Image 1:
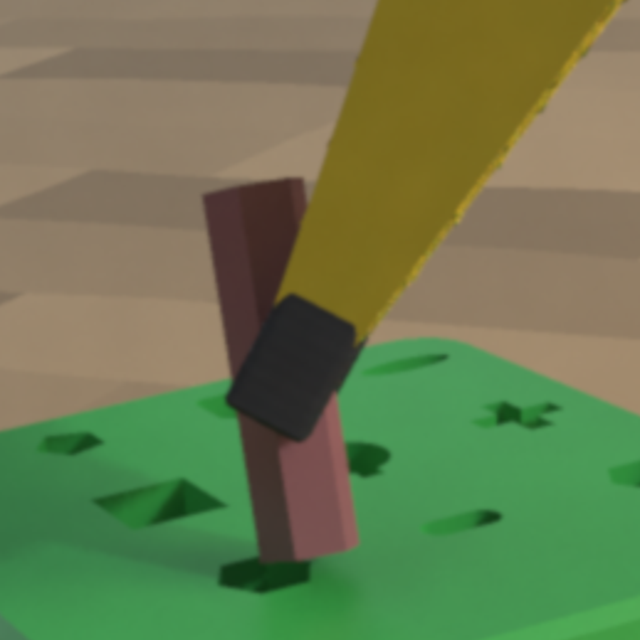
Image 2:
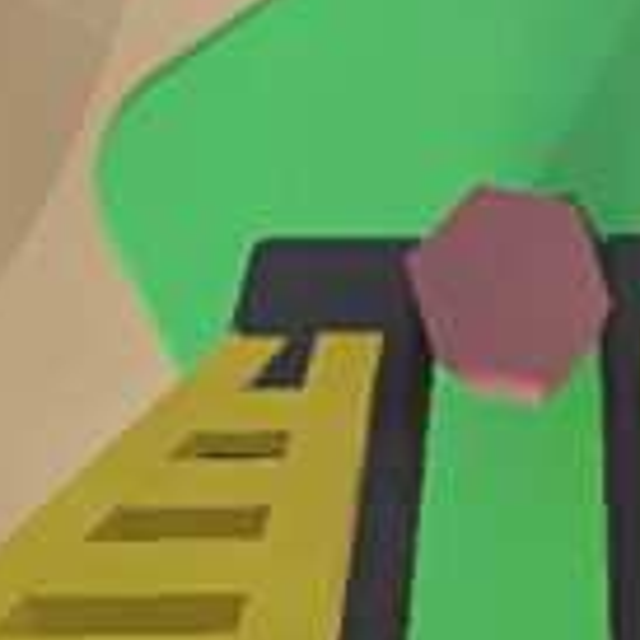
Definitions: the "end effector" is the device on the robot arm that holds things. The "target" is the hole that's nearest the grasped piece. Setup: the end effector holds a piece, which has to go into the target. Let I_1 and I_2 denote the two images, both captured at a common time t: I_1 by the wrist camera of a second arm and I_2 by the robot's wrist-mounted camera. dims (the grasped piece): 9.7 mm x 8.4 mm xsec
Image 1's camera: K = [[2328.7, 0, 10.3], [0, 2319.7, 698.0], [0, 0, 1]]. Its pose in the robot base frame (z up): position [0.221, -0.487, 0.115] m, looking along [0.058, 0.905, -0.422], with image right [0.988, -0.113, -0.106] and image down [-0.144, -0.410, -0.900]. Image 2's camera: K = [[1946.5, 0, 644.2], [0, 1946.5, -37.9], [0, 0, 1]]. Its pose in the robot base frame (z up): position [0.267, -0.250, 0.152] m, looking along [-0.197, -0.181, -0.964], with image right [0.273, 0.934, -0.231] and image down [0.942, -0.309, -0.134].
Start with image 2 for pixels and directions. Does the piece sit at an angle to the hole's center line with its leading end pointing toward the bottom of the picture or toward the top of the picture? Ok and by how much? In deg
5° down

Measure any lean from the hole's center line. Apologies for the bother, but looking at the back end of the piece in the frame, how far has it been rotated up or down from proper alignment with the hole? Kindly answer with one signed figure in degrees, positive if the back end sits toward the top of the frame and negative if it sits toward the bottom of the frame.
+5°

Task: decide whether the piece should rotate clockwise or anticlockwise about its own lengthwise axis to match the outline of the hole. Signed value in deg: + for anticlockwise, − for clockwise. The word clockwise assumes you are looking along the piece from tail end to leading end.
12

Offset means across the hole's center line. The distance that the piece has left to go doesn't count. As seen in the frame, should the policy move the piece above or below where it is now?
Above

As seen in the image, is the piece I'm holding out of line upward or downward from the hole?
downward

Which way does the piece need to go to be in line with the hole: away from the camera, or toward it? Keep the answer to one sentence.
It needs to go toward the camera.

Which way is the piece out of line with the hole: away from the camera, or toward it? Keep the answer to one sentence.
It is out of line away from the camera.

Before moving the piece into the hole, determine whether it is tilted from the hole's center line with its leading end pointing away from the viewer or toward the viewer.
Away

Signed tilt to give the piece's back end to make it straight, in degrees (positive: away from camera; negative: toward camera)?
+16°
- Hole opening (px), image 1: (264, 573)
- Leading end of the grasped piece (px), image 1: (309, 553)
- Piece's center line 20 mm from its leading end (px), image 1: (276, 341)
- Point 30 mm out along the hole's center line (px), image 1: (244, 264)
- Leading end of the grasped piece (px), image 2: (521, 332)
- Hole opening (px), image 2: (539, 261)
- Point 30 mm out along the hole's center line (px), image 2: (368, 269)
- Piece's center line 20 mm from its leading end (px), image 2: (514, 306)
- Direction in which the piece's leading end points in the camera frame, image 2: [-0.04, 0.25, 0.97]
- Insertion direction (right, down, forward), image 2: [0.23, 0.13, 0.96]
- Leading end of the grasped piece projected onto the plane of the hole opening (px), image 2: (531, 331)
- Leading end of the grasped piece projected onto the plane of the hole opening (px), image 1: (311, 574)
